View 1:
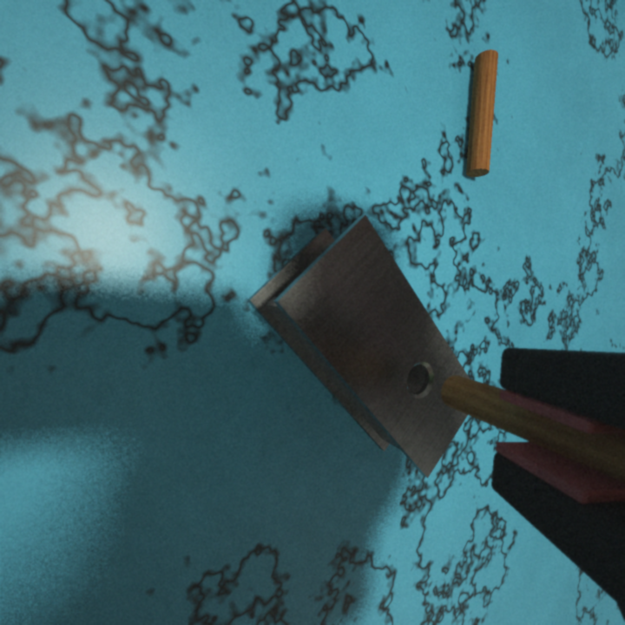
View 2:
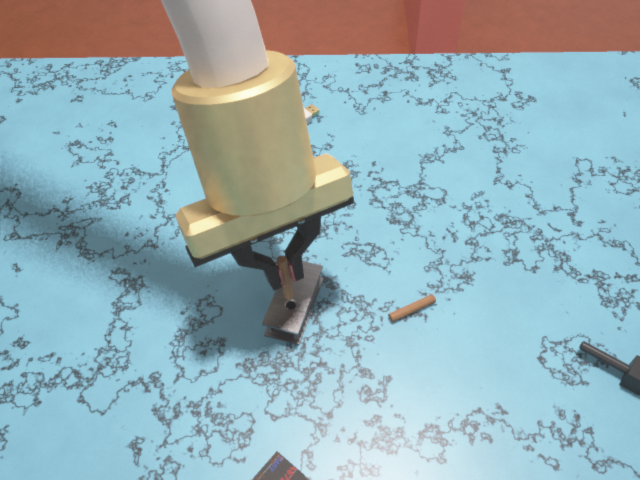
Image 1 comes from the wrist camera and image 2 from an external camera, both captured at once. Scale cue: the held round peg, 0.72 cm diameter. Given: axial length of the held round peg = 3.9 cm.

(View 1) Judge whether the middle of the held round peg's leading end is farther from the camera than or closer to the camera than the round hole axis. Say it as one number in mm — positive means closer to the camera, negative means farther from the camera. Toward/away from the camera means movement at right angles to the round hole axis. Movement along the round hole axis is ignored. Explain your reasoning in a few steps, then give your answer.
View 1: leading end at [454, 391], round hole at [420, 380]
View 2: leading end at [289, 295], round hole at [290, 304]
Let g be the gap along the axis, d the offset away from view 1's camera, and s the offset downward in view 1
s ≈ 0.2 mm
In view 1 it looks 7.3 mm out along the axis: 0.75 g + 0.66 d = 7.3
In view 2 it looks 6.7 mm out along the axis: 0.53 g - 0.85 d - 0.06 s = 6.7
Solving: g = 10.8 mm, d = -1.2 mm
Answer: 1.2
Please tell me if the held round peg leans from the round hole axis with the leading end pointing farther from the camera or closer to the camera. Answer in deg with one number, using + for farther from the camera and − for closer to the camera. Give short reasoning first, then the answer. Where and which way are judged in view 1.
Leading end at [454, 391]
20 mm back along its center line: [543, 423]
If it were straight, that would be at [555, 421]
The difference has a component of 9.7 px closer to the camera
At about 3.06 px/mm, that's 9.7 / 3.06 = 3.2 mm
Its tail end leans asin(3.2 / 20) = 9° that way, so its leading end points farther from the camera
Answer: 9
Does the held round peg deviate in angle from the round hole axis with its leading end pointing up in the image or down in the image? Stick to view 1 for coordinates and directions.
Up
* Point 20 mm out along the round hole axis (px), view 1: [497, 403]
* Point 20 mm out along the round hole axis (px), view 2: [289, 290]
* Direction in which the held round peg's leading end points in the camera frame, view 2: [0.10, 0.72, 0.69]
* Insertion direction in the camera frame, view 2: [0.02, 0.61, 0.79]
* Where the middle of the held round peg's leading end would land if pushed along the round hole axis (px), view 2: [290, 303]
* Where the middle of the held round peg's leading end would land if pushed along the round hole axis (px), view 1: [417, 380]
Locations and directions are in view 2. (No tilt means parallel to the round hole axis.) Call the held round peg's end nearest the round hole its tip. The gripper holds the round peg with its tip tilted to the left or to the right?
The tip is tilted to the right.
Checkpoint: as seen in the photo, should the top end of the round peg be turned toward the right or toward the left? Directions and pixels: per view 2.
right
